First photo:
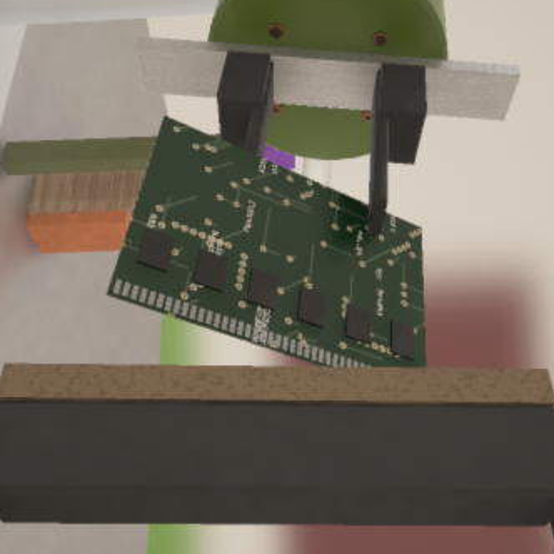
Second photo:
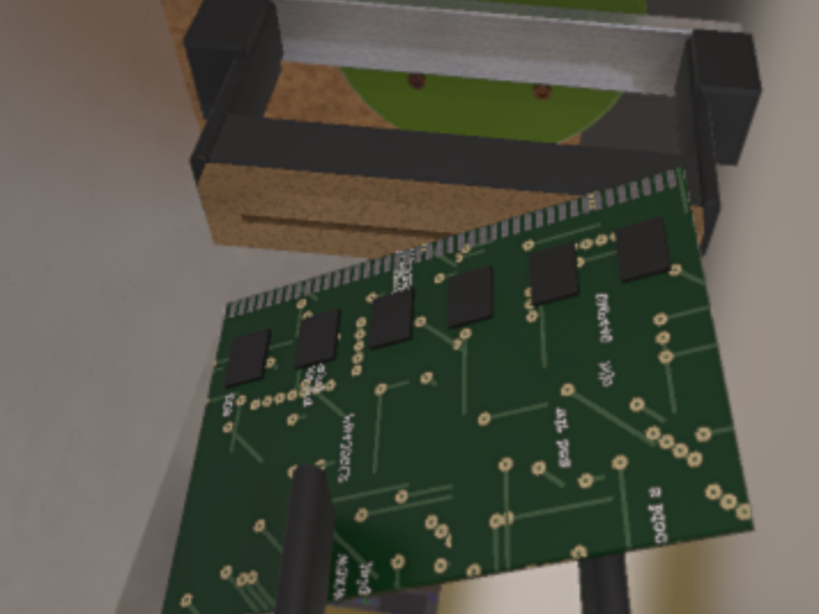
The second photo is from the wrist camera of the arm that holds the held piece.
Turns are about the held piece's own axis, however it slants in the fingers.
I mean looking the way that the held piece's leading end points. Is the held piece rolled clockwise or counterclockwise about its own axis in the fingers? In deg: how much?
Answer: 26° counterclockwise
